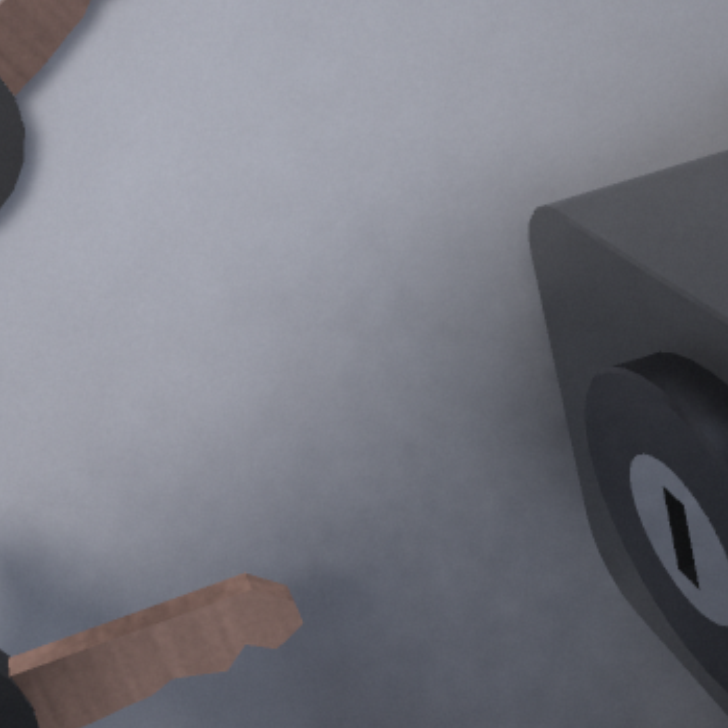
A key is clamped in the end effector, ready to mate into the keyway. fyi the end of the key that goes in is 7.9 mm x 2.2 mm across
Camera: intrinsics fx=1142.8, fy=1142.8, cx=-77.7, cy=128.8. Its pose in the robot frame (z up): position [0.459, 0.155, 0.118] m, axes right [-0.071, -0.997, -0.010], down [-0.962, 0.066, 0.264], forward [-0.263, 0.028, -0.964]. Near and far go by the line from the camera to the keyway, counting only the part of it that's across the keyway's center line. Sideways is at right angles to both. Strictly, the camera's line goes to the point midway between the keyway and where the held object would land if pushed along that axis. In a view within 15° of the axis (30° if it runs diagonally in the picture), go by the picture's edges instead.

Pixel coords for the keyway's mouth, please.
[681, 537]

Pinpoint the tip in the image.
[295, 604]

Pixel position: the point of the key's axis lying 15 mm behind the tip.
[135, 661]

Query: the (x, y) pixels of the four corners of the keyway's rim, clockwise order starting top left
[662, 484], [684, 504], [700, 590], [678, 568]

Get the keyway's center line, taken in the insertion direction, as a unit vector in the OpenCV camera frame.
[0.95, -0.31, -0.09]

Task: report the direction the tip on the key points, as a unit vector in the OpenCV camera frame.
[0.92, -0.39, -0.11]

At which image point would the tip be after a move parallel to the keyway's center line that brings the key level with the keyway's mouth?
[654, 505]

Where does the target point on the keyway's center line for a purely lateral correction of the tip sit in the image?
[309, 638]

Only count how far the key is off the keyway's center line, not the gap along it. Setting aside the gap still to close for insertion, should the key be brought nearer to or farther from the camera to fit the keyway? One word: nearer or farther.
nearer

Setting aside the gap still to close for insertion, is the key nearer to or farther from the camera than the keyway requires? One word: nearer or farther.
farther

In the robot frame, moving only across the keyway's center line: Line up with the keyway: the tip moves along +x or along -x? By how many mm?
0.6 mm -x

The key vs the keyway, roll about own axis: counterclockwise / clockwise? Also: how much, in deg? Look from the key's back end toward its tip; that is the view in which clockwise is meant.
1° clockwise

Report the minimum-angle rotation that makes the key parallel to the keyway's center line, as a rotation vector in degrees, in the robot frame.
[0, 0, -5]

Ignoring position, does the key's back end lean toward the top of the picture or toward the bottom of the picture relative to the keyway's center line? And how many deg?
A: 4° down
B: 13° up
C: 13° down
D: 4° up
A

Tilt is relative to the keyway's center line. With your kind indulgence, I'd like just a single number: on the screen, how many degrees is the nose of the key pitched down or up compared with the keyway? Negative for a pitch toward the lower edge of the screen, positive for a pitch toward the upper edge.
+4°

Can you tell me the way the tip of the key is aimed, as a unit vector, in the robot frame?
[0.34, -0.94, 0.00]

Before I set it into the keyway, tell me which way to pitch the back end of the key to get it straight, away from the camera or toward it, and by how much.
Toward the camera by 3°

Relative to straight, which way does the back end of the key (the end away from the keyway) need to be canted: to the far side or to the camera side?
Camera side

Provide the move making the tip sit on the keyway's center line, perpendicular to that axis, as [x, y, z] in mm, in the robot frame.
[-0.6, -0.2, 3.6]

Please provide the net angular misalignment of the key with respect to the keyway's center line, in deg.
5
